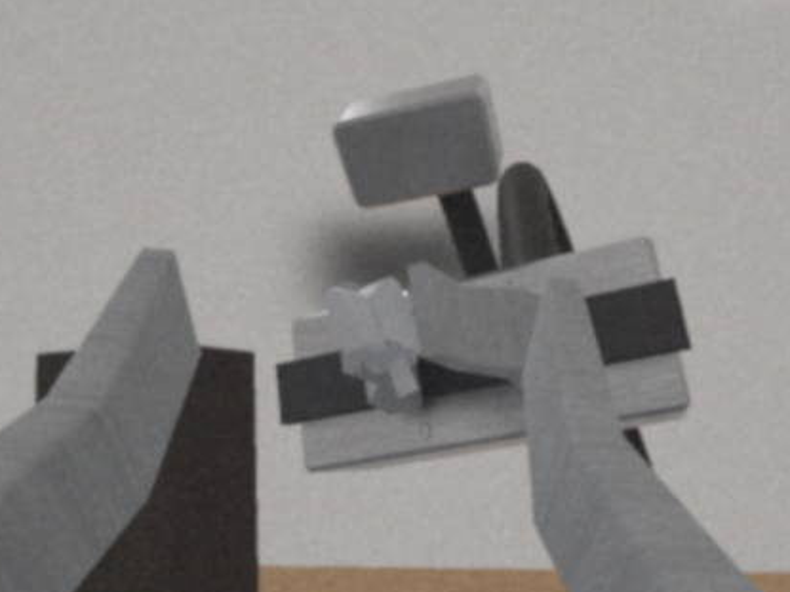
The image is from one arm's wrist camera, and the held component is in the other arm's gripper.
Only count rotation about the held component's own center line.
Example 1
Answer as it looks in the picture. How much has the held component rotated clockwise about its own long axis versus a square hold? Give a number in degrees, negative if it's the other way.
-13
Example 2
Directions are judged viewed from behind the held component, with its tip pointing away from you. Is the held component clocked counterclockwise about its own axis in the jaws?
no
